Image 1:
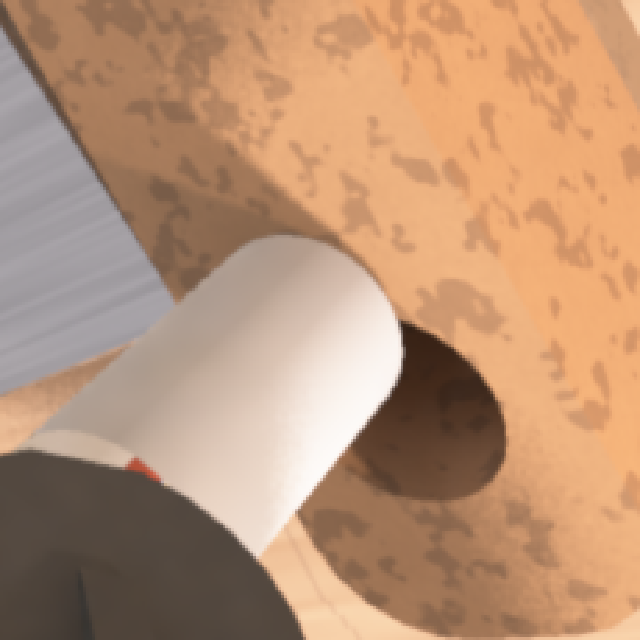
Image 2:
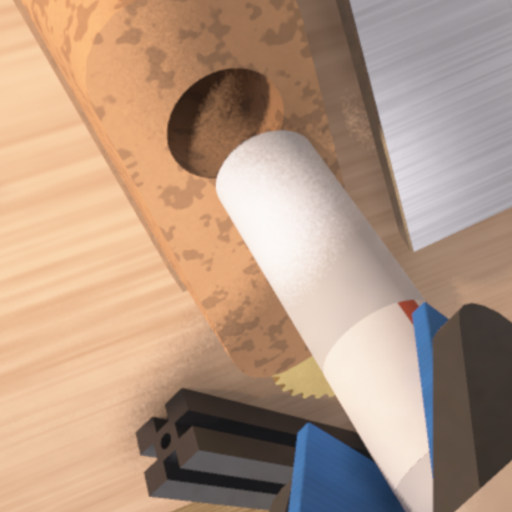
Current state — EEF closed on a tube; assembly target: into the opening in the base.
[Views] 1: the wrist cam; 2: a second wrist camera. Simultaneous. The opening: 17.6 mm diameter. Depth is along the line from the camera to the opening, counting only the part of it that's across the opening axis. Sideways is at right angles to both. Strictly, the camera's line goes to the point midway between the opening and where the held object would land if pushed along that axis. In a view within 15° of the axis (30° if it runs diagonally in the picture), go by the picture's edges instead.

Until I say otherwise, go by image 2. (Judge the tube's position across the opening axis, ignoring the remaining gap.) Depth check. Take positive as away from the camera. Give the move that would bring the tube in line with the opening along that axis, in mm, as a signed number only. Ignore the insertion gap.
-9.7
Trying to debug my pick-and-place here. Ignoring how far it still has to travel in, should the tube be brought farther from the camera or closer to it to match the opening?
Closer
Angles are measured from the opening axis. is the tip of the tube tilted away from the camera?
no
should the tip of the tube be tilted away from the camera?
yes
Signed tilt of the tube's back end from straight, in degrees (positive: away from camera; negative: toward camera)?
+5.5°
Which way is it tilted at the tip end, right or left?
right
